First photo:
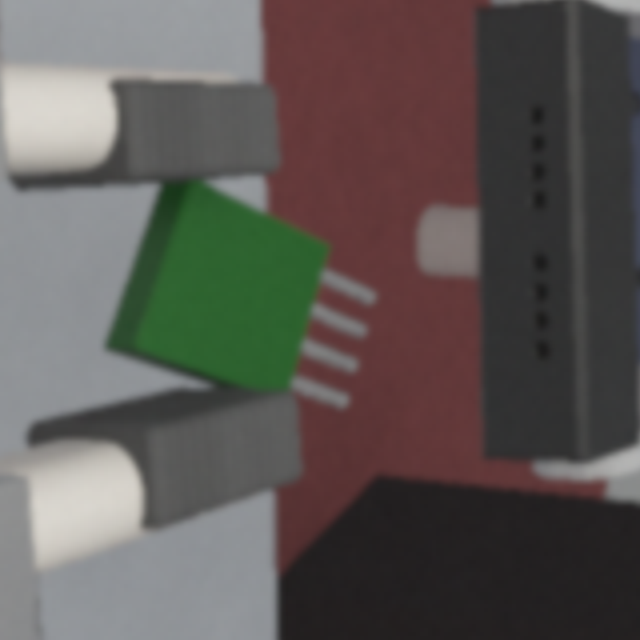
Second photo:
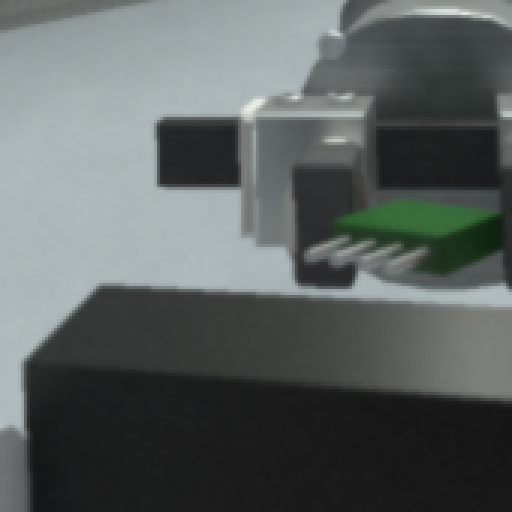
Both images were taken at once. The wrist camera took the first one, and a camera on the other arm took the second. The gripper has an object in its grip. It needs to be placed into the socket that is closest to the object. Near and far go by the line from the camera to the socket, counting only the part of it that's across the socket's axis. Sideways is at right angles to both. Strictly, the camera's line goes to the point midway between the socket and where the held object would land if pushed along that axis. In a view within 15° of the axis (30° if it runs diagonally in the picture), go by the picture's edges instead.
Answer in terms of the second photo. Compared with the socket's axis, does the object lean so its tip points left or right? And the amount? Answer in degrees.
Left, 22°

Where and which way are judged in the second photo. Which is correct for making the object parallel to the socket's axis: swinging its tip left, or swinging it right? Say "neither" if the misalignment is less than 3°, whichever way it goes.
Right

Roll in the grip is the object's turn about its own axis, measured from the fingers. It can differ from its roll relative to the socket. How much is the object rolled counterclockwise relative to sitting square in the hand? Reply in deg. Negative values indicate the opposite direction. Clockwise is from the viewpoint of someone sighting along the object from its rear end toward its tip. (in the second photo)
+1

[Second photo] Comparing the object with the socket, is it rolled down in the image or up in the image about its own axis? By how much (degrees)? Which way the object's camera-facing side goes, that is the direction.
Up, 1°

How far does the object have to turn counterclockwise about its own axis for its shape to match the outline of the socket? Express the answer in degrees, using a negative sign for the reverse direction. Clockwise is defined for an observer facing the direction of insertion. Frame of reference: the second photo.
+1

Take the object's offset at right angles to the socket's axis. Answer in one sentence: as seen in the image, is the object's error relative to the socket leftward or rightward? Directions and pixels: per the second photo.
Its error is leftward.

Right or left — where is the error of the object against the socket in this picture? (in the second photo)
Left

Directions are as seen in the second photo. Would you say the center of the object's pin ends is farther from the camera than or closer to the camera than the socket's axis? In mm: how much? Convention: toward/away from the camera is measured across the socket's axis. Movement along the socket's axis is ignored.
Farther, 5 mm

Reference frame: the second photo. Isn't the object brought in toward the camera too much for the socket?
No
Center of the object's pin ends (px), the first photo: (356, 348)
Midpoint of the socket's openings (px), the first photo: (539, 306)
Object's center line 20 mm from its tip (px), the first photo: (194, 280)
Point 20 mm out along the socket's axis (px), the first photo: (446, 313)
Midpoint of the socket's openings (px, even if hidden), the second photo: (309, 356)
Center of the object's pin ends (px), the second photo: (347, 262)
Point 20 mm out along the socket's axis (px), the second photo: (354, 267)
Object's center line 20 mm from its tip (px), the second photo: (433, 229)
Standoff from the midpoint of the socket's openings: 30 mm
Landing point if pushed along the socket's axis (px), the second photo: (278, 396)
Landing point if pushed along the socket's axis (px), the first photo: (514, 330)

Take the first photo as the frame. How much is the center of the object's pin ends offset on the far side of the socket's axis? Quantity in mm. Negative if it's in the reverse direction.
+4
